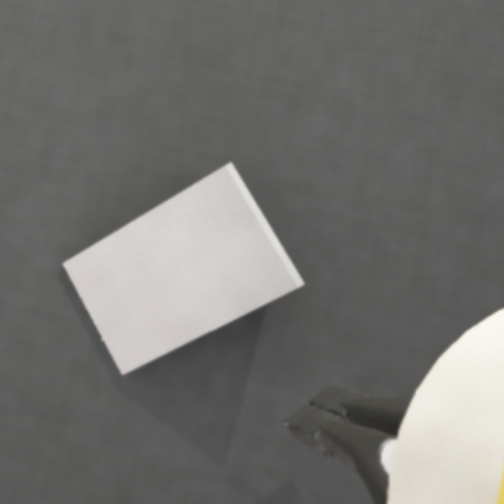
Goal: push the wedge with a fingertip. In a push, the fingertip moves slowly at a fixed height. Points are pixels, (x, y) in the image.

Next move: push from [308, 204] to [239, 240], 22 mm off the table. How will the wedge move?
It slides along with almost no turn.
